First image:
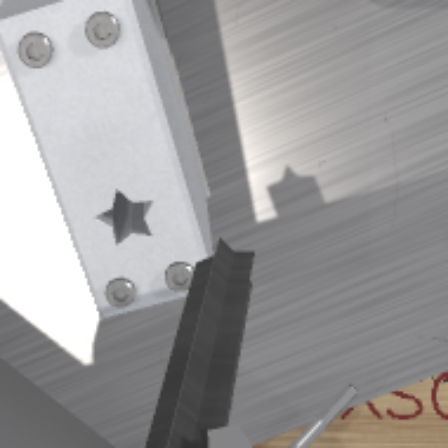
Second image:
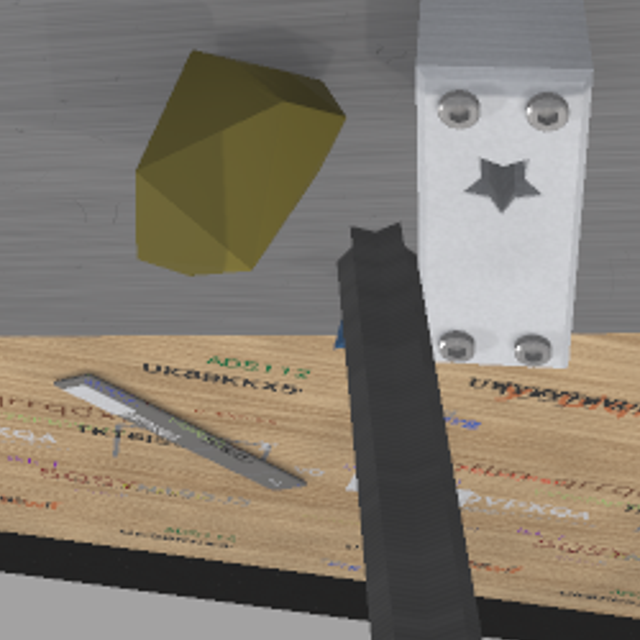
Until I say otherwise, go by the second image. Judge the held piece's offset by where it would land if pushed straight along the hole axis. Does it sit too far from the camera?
No.

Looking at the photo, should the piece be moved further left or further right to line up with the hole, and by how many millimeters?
Further right, 15.6 mm

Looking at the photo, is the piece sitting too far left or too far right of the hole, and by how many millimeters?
Too far left, 15.6 mm

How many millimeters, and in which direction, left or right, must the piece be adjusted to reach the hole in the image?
15.6 mm, right

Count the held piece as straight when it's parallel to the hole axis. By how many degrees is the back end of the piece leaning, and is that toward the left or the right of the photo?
10°, toward the right.

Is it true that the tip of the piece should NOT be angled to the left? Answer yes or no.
yes
